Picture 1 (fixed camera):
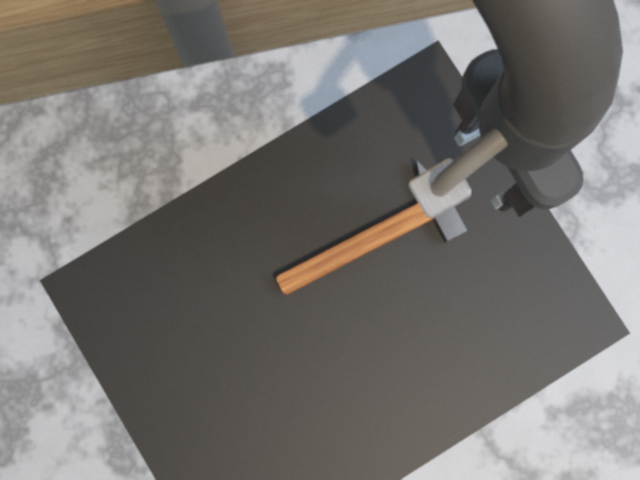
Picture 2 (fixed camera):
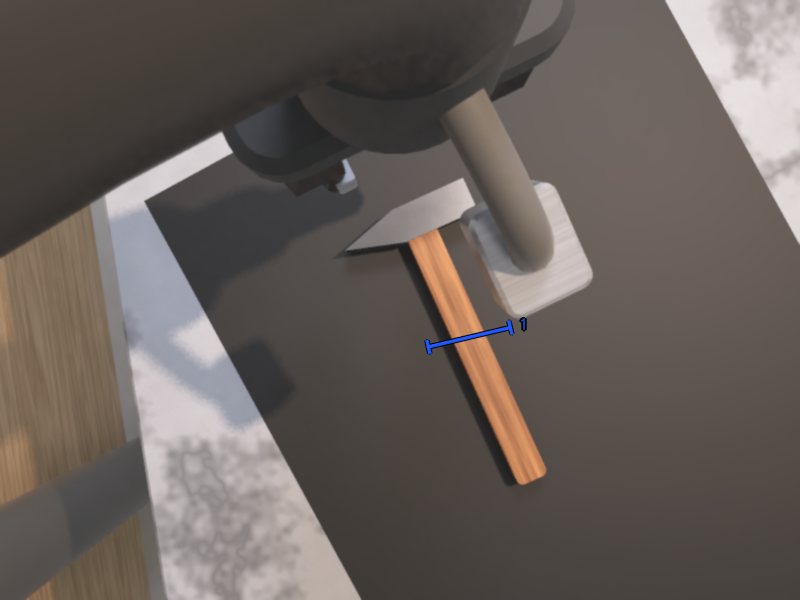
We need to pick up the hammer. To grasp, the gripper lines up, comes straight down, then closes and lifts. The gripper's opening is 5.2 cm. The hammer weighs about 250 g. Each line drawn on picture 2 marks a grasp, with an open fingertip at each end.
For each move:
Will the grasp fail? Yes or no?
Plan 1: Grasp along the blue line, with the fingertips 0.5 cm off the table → No
